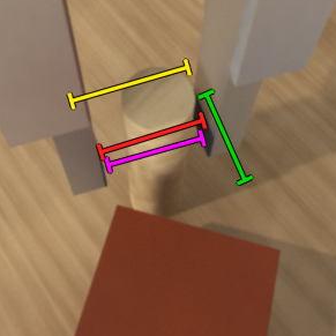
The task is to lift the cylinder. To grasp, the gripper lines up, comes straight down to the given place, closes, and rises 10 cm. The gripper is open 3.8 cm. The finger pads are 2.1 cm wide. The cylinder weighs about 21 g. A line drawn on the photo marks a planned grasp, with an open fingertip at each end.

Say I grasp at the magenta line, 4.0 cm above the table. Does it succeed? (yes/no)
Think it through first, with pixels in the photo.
Open fingertips: (108, 164) and (202, 138)
Way in: clear.
The fingers overlap it by 4.8 cm from their tips.
Width at the pads: 2.2 cm
Once gripped, the pads press on it head-on.
Weight: about 21 g
Center of mass: (156, 155), 0.4 cm horizontally from the middle of where it's gripped
The pads can hold that.
Answer: yes
